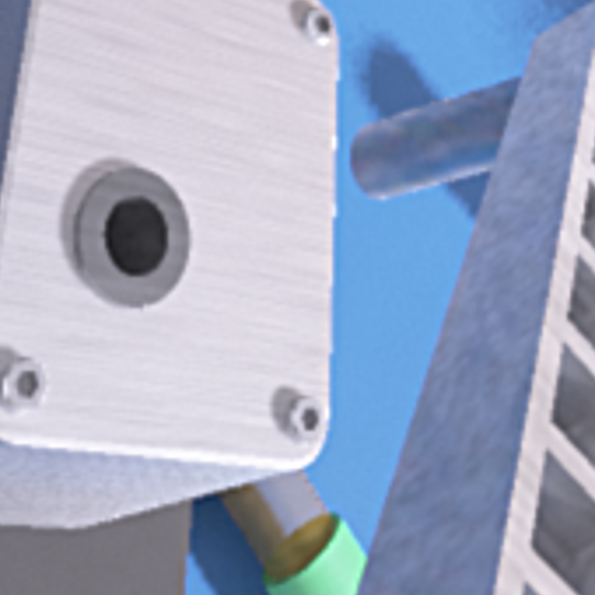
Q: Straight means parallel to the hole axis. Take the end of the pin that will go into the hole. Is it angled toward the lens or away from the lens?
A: Away from the lens
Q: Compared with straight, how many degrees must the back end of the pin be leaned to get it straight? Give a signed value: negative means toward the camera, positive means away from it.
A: +4.0°
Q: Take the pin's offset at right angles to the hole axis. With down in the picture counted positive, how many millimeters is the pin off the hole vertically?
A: 2.1 mm
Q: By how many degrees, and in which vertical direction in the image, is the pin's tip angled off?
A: 3.2° up
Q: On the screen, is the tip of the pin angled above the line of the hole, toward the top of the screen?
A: Yes
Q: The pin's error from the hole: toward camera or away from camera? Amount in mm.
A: Toward camera, 3.1 mm.
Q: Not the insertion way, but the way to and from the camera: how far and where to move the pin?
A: 3.1 mm farther from the camera
